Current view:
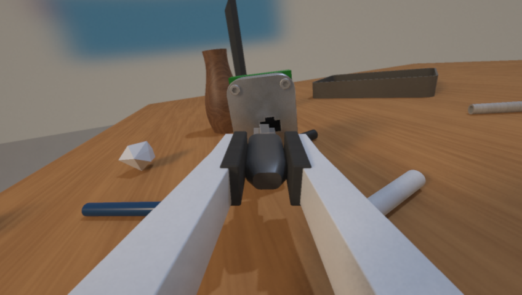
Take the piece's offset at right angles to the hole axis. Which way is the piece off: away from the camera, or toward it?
away

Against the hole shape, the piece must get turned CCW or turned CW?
CCW

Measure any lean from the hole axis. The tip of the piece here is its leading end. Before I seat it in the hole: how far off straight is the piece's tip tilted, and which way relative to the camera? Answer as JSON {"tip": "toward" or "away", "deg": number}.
{"tip": "toward", "deg": 5}

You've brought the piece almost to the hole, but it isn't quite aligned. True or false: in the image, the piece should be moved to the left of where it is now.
False

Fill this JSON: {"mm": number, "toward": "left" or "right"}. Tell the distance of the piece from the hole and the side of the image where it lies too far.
{"mm": 4, "toward": "left"}

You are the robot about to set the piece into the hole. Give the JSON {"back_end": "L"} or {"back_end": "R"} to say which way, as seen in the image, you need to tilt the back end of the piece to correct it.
{"back_end": "L"}

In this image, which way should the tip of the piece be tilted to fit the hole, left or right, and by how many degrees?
Right, 2 degrees

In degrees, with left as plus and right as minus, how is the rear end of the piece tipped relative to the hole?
-2°
